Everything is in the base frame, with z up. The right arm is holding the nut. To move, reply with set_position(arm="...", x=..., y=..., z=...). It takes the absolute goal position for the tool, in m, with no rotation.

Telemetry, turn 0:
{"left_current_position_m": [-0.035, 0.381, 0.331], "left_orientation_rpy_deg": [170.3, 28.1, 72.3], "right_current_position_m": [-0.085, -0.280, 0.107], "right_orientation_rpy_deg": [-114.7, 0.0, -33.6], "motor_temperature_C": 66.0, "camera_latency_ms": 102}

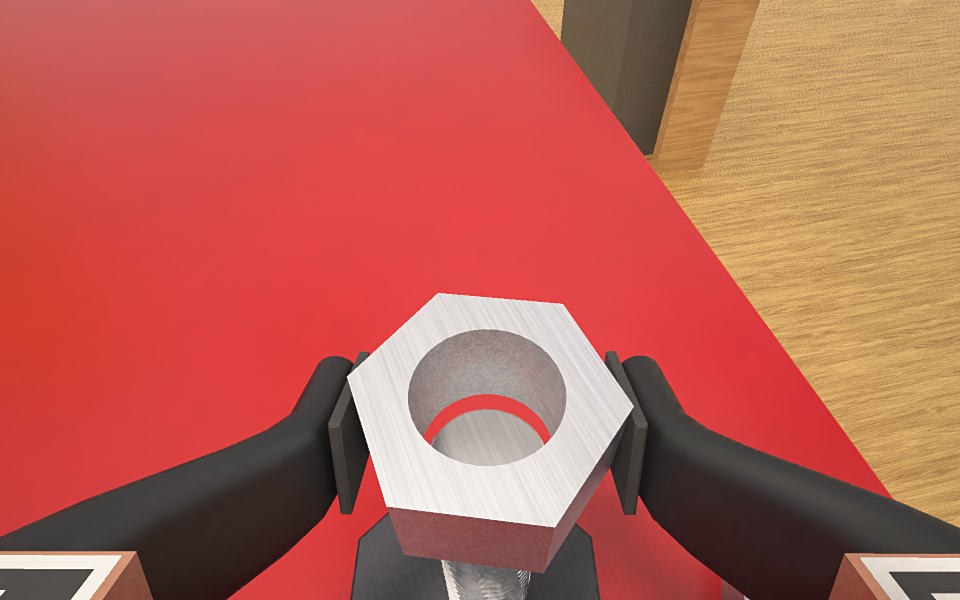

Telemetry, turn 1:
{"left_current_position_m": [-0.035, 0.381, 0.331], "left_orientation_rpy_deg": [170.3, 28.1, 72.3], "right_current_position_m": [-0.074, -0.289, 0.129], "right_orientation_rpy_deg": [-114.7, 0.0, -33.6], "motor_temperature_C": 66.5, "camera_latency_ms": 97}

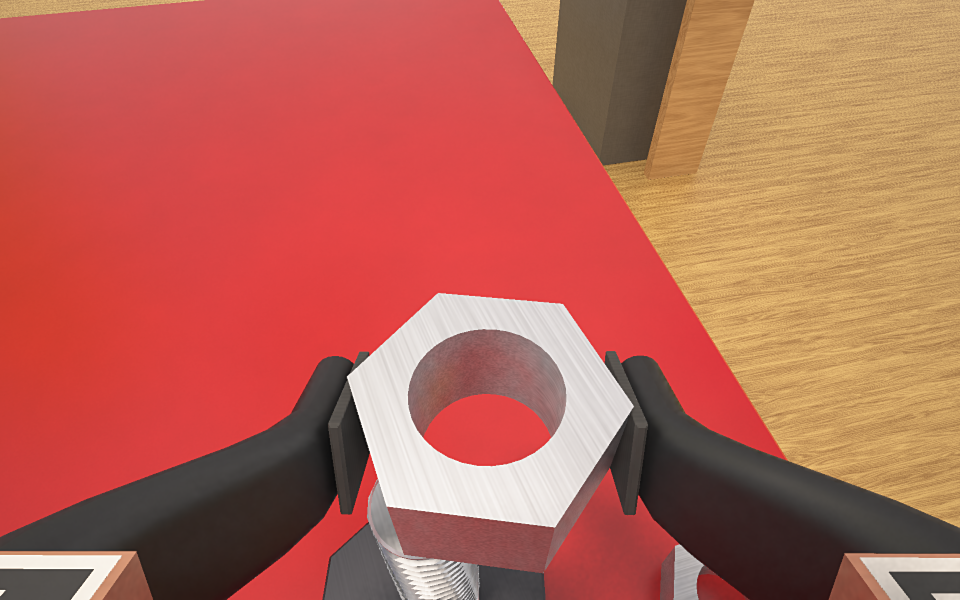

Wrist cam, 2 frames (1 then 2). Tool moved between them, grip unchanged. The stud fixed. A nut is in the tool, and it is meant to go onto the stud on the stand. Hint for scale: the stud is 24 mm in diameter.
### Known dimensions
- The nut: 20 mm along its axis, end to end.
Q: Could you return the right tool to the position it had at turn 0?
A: set_position(arm="right", x=-0.085, y=-0.280, z=0.107)
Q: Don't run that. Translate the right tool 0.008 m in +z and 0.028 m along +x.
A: set_position(arm="right", x=-0.046, y=-0.289, z=0.137)
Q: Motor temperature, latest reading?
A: 66.5 C
